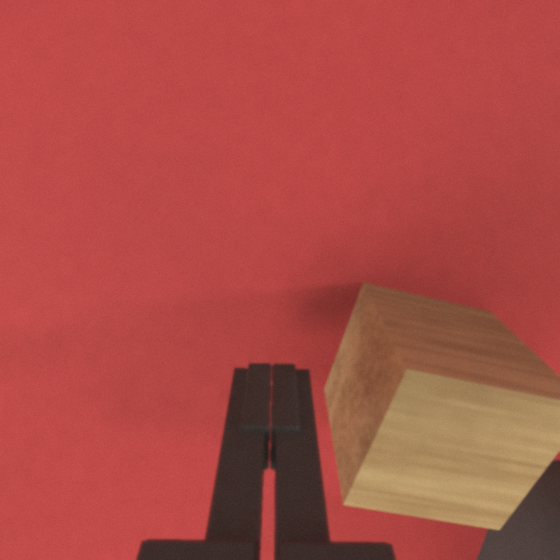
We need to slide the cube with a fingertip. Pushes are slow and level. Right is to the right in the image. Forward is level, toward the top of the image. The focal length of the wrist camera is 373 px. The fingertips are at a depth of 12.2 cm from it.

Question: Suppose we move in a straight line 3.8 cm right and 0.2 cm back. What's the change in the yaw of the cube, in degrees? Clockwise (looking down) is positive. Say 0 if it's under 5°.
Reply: 7

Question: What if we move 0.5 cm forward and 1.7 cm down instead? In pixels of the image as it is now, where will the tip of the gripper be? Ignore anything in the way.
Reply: (272, 341)

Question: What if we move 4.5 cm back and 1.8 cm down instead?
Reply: (273, 440)
